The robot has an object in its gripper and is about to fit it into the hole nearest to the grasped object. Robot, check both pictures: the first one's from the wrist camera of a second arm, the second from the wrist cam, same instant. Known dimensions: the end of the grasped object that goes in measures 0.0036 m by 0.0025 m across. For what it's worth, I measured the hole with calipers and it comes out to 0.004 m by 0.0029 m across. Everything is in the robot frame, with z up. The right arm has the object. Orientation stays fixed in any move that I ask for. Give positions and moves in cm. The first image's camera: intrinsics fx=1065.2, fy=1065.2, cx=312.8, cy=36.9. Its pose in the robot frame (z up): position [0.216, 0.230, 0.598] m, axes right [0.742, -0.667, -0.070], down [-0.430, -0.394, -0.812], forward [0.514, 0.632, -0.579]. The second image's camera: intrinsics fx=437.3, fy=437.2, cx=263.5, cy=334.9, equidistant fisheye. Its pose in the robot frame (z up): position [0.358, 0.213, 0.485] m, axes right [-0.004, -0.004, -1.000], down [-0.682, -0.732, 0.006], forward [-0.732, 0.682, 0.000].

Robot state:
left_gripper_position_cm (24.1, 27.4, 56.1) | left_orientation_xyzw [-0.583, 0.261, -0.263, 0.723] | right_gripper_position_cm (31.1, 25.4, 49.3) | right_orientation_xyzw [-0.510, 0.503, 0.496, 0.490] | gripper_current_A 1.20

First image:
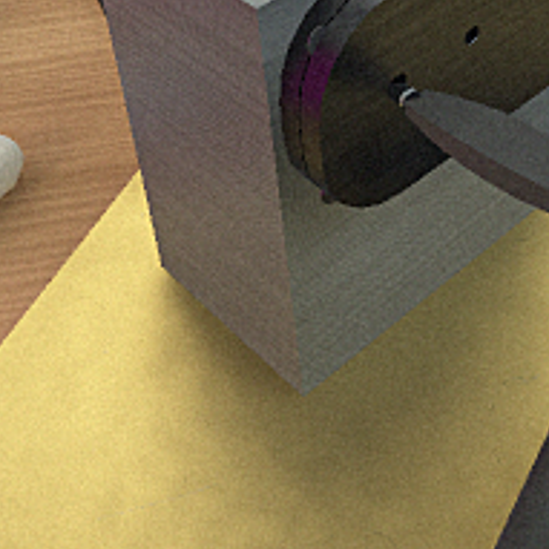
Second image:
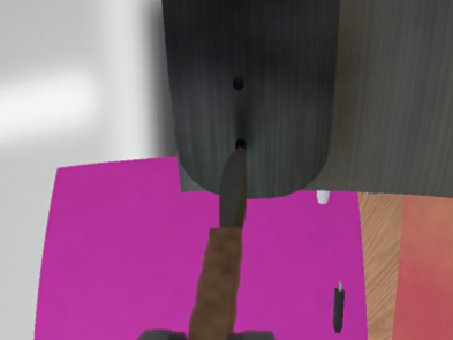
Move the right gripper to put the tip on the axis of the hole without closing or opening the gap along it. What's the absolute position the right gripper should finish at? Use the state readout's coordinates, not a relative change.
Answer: (31.3, 25.4, 49.3)
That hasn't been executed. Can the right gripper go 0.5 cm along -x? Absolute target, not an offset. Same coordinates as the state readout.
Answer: (30.6, 25.4, 49.3)
